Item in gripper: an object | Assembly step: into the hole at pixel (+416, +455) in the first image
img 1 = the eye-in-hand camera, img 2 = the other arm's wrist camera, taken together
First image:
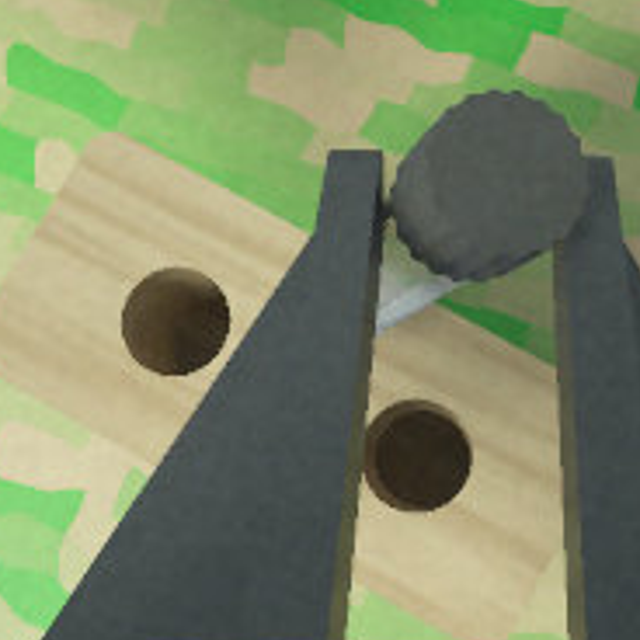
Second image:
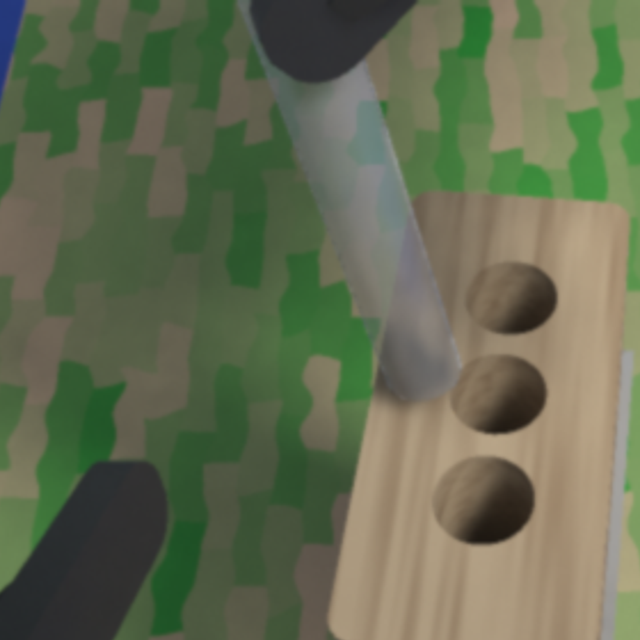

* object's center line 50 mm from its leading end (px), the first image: (451, 217)
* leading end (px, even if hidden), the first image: (330, 315)
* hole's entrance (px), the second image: (511, 297)
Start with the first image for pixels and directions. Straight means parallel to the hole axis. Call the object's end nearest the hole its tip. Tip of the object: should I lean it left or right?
Right.
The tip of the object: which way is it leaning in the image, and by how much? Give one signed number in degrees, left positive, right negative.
17°
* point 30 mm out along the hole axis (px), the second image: (496, 133)
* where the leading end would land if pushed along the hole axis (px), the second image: (428, 389)
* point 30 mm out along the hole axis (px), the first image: (405, 451)
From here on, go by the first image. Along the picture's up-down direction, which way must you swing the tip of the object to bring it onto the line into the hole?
Upward
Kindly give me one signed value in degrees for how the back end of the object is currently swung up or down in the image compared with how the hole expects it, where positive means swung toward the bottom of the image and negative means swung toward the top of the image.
-3°
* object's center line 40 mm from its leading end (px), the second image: (325, 93)
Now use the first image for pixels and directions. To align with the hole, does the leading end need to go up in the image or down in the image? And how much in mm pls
down, 17 mm
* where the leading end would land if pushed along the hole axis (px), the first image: (332, 317)
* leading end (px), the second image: (426, 379)
